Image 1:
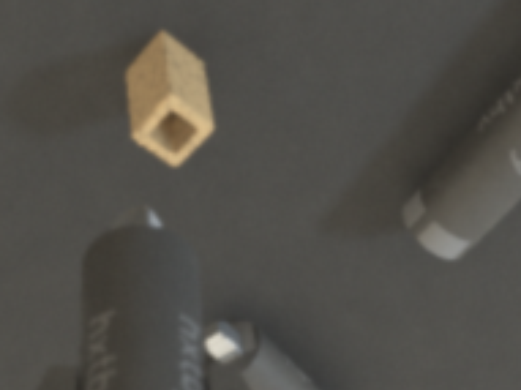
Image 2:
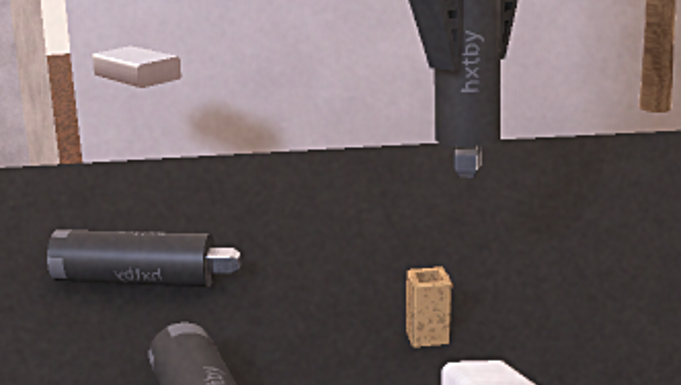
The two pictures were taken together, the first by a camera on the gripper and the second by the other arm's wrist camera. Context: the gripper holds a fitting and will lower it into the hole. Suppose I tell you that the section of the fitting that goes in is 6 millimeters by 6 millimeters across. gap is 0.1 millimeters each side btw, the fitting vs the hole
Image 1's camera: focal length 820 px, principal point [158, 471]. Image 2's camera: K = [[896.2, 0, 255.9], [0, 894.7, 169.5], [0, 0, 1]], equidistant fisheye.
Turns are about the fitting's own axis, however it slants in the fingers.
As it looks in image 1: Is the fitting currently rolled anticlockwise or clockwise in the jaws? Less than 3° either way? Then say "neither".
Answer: Anticlockwise
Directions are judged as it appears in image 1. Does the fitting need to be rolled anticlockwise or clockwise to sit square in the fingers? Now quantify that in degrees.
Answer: 26° clockwise
